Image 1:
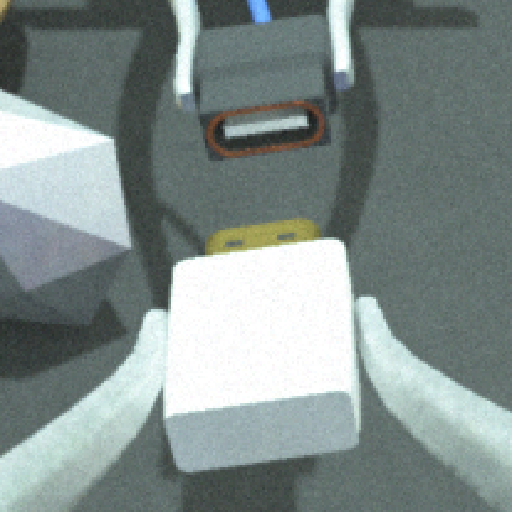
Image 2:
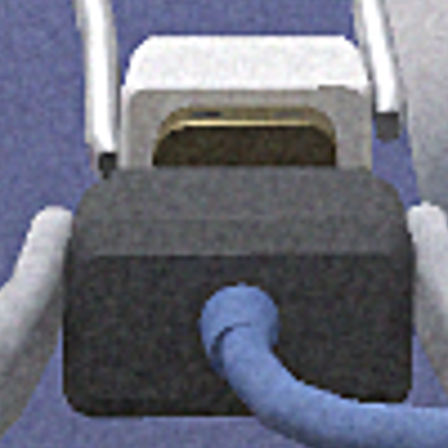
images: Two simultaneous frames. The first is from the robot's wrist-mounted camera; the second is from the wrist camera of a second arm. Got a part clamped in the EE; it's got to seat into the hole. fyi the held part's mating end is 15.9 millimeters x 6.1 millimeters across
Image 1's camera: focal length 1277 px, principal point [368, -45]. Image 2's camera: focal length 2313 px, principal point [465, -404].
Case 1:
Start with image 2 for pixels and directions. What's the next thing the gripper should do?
It's lined up and straight, so slide it straight in.

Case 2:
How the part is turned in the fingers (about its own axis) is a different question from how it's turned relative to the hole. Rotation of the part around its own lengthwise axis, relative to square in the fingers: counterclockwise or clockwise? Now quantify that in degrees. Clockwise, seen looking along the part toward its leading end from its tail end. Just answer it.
8 deg counterclockwise
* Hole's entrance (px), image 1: [265, 129]
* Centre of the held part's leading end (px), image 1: [263, 240]
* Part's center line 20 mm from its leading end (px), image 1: [263, 346]
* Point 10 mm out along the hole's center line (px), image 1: [265, 168]
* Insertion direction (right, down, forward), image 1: [-0.07, -0.46, 0.89]
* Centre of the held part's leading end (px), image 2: [246, 157]
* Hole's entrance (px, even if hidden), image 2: [241, 232]
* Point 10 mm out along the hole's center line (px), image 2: [241, 200]
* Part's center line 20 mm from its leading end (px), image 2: [246, 111]
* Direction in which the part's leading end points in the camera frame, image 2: [0.09, -0.02, -1.00]
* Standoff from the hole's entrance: 26.0 mm
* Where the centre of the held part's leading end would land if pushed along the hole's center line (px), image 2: [245, 233]
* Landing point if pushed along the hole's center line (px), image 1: [263, 130]
